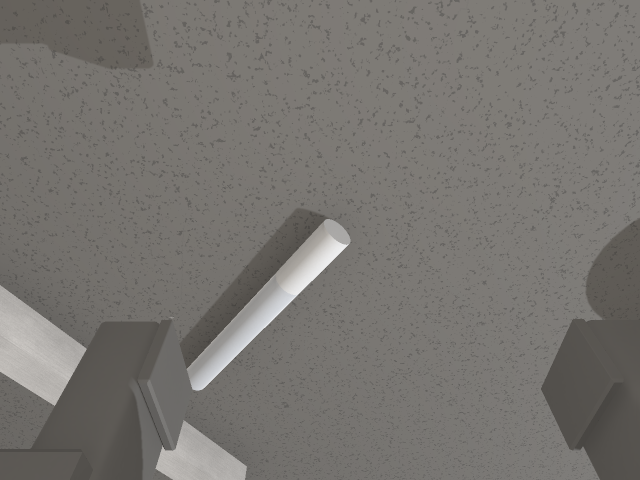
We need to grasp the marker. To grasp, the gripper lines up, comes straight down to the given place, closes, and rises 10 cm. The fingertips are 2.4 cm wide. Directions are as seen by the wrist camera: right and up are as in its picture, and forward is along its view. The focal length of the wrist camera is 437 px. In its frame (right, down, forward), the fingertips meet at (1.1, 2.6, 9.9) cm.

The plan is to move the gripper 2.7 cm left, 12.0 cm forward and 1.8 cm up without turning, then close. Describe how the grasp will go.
It's held firmly, and lifts cleanly.

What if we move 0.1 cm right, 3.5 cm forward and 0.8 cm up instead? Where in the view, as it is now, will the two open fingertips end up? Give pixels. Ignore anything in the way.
(223, 298) and (496, 297)

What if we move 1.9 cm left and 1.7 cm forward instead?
(133, 339) and (450, 338)

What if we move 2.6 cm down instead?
(183, 471) and (554, 471)
